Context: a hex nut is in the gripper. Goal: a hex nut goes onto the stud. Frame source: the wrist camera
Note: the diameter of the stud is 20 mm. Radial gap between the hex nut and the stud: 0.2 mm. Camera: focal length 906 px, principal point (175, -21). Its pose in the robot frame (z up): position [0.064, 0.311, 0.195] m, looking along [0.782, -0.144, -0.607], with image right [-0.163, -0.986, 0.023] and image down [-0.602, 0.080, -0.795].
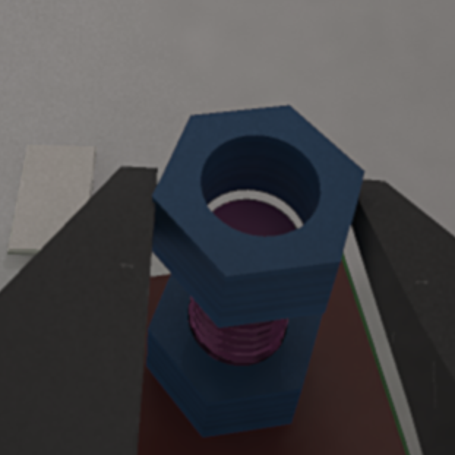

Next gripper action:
It's lined up and straight, so push it straight on.

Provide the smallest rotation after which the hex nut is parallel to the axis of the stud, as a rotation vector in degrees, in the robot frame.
[0, 0, 0]

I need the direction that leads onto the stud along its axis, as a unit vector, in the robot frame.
[0.09, 0.00, -1.00]
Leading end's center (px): (250, 238)
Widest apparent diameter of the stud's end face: 100 px
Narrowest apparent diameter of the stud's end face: 86 px
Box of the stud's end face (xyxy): [201, 199, 299, 287]
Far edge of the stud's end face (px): (257, 200)
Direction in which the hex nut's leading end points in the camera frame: [-0.04, 0.74, 0.68]
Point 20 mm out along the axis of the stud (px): (262, 177)
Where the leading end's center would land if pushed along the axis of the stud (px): (250, 241)
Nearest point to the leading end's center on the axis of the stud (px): (251, 238)
